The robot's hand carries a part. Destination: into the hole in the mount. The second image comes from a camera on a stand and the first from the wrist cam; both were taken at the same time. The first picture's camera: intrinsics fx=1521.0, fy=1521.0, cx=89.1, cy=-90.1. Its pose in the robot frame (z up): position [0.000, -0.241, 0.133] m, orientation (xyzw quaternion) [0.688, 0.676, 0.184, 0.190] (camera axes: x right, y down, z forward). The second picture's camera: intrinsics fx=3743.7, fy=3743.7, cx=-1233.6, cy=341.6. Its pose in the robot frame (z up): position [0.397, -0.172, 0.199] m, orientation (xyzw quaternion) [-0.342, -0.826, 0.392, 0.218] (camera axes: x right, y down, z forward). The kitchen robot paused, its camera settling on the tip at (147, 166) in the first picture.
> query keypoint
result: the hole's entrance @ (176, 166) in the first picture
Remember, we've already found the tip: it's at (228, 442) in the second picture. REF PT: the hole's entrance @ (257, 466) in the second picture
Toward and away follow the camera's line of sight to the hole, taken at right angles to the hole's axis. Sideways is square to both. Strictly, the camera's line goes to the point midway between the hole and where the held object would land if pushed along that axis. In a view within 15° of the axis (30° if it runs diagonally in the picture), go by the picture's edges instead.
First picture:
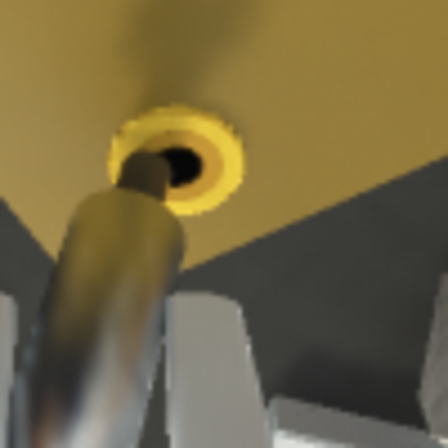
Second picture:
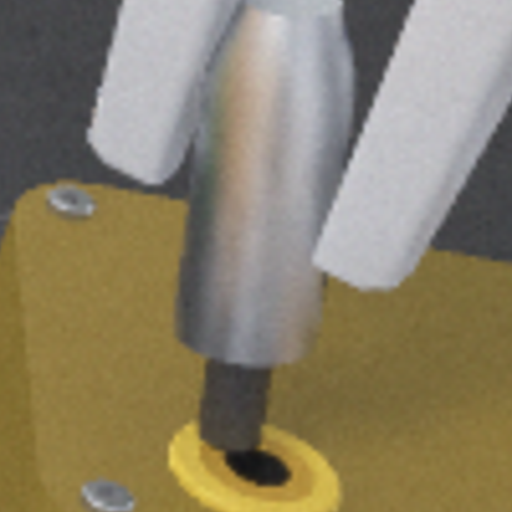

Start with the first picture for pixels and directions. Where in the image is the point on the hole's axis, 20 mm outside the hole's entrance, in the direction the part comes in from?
(186, 303)

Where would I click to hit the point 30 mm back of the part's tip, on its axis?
(85, 377)

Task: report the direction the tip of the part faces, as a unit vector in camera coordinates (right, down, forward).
[0.22, -0.49, 0.84]

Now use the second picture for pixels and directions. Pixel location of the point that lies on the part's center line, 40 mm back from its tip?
(288, 25)

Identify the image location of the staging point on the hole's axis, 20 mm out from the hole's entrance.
(335, 282)

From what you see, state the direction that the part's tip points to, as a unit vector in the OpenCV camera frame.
[0.06, 0.88, 0.47]

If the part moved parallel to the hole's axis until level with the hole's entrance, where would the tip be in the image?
(226, 447)

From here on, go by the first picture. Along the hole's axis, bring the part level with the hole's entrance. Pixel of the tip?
(147, 163)

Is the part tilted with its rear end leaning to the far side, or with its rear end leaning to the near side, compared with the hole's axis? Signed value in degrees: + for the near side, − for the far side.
1

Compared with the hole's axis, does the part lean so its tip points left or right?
Right

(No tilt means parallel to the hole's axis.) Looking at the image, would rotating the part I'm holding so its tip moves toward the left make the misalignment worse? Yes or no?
No

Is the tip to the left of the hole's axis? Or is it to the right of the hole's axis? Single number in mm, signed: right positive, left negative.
-3.1

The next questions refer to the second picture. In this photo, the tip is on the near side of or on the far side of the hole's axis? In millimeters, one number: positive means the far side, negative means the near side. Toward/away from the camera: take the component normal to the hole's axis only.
1.2
